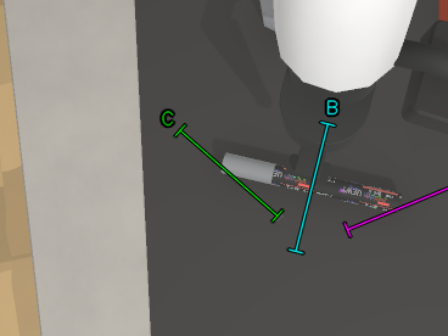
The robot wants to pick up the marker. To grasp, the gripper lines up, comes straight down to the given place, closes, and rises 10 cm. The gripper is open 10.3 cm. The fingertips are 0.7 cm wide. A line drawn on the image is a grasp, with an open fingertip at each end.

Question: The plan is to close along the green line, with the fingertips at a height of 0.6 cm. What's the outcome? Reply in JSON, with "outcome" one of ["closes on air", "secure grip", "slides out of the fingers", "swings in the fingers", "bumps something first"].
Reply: {"outcome": "slides out of the fingers"}
